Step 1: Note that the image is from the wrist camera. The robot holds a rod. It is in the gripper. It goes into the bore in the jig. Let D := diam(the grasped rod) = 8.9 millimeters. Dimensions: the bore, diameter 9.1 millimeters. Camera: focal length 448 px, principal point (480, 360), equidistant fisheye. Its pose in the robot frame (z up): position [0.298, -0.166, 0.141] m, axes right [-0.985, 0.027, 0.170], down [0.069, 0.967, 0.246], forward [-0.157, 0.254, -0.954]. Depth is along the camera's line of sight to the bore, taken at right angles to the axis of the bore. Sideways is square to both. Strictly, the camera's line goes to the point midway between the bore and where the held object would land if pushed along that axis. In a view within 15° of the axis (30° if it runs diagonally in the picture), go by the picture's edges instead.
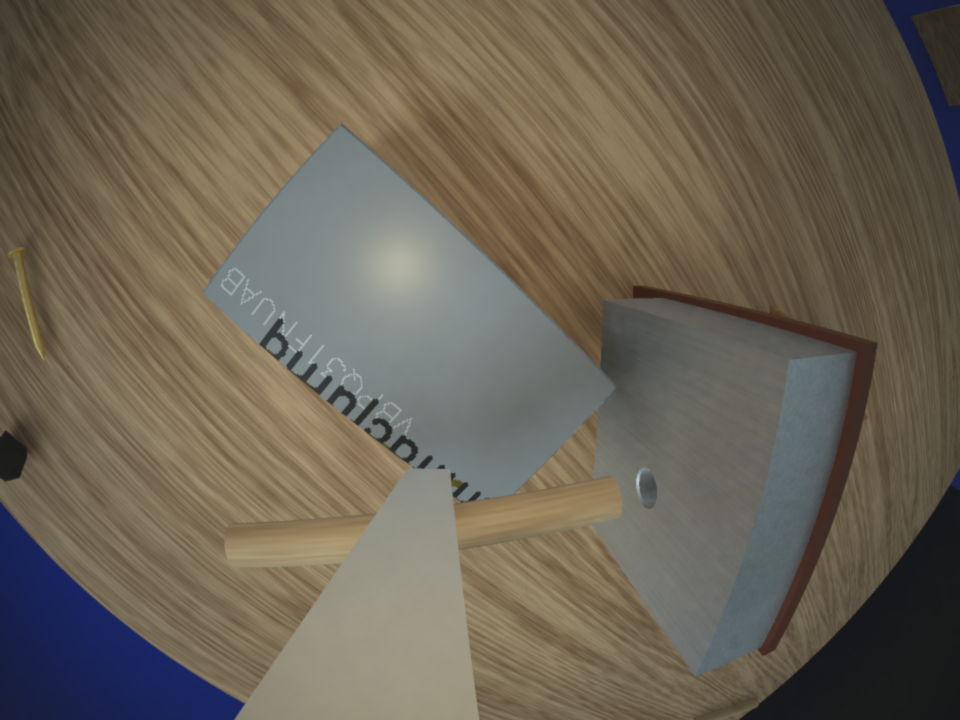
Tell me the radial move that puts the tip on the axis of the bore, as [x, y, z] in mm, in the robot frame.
[0.0, 6.7, -10.4]
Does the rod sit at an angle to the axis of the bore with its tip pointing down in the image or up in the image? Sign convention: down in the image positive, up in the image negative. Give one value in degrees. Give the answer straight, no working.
-2
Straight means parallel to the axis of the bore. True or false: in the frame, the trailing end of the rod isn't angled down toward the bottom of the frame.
False
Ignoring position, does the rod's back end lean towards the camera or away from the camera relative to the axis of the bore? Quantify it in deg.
1° away
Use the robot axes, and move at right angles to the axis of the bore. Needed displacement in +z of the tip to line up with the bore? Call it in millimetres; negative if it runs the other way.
-10.4
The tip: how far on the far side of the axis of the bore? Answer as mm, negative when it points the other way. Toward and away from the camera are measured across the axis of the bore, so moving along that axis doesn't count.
-12.3
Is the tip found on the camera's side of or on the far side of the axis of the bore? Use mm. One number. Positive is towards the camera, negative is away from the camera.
+12.3
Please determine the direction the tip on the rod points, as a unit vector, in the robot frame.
[-1.00, -0.04, 0.00]
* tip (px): (612, 497)
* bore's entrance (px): (646, 488)
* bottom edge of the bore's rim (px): (649, 507)
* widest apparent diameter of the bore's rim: 38 px
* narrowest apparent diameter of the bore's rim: 18 px
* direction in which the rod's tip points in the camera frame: [0.98, -0.11, 0.15]
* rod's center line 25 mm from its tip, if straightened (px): (489, 516)
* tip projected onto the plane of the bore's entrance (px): (673, 484)
